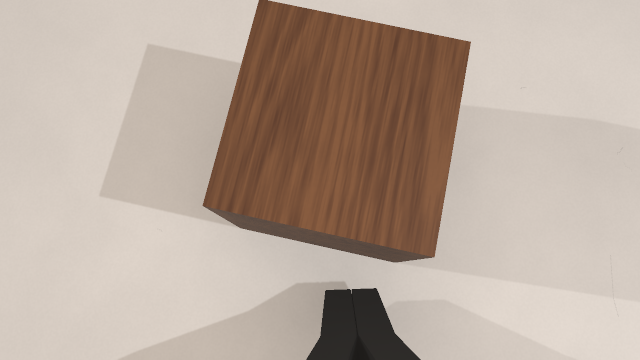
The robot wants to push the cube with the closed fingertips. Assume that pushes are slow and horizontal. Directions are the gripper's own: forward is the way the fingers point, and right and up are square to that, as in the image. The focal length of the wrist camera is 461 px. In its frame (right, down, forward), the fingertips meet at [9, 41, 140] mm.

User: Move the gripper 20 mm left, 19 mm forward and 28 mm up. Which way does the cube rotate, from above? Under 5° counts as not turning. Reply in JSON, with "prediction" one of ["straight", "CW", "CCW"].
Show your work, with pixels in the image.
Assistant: The push goes from [351, 315] to [283, 207].
In the image, it goes mostly up.
The center of mass is at [337, 150]. Projected to the push's height, it's at [334, 166].
The push's line passes left of the center of mass.
Pushing up, left of the center of mass, turns it clockwise.
Answer: {"prediction": "CW"}

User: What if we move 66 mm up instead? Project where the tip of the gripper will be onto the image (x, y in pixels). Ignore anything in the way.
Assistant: [350, 100]
